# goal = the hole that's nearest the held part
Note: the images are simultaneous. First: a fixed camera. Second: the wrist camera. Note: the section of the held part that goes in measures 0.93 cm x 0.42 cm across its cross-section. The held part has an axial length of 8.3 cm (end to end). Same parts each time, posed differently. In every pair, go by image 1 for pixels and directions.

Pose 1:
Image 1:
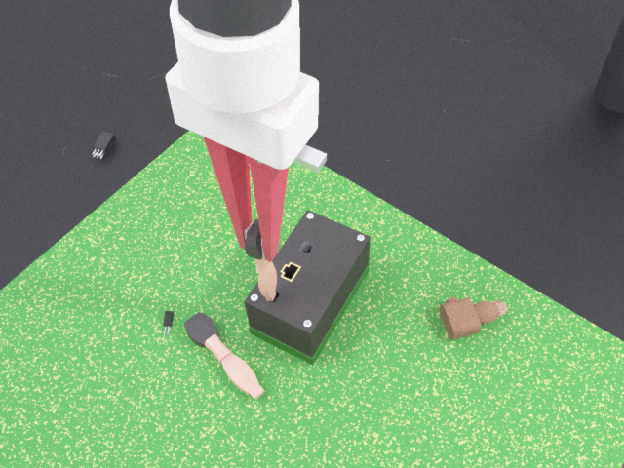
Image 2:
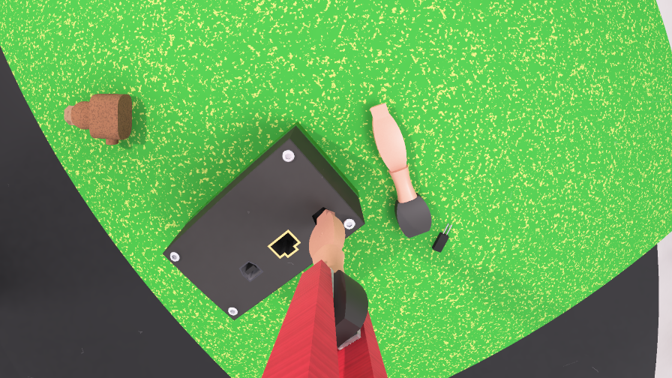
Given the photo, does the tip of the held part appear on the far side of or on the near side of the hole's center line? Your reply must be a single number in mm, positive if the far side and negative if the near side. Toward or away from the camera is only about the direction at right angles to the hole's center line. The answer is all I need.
-0.2
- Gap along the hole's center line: 0.9 mm

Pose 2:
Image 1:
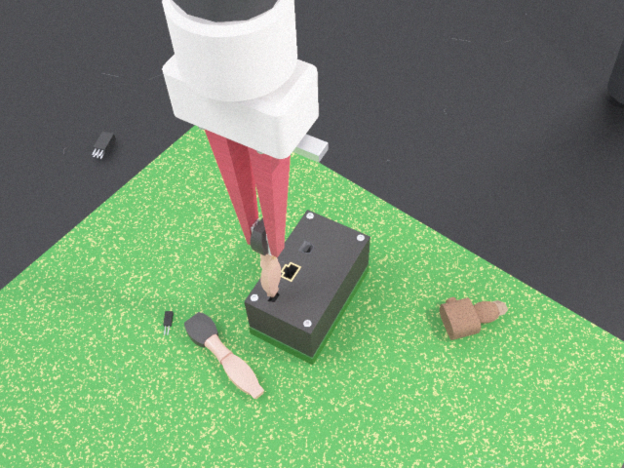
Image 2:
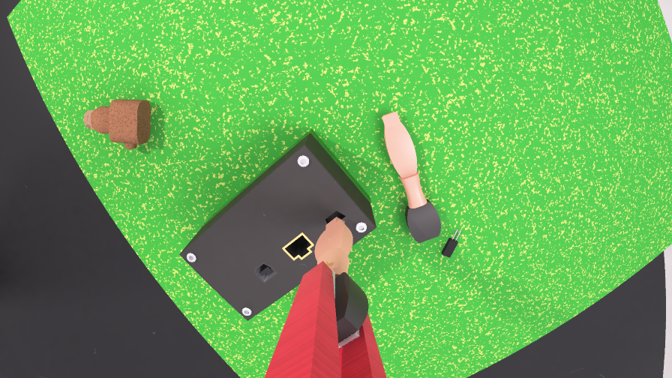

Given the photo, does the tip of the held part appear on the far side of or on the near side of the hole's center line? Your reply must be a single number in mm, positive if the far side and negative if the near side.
0.0
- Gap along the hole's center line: 6.5 mm

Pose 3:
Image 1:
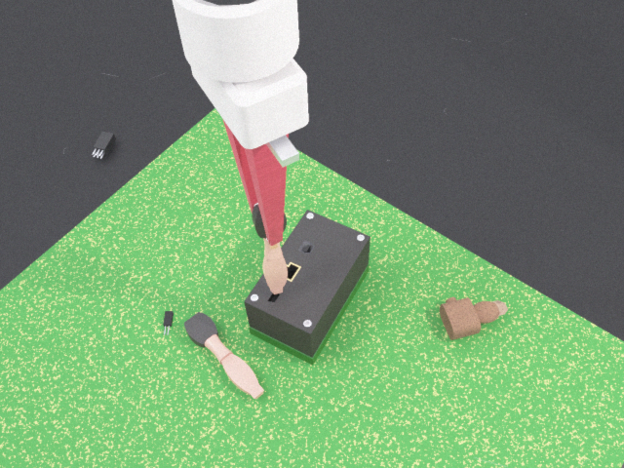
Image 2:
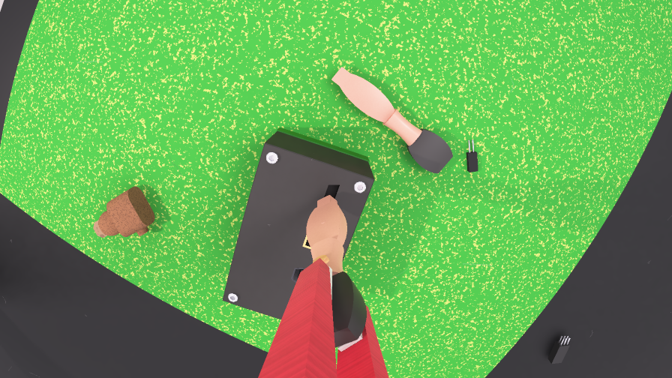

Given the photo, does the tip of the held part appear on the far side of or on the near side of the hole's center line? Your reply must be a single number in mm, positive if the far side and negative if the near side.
1.2
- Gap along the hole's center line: 5.1 mm
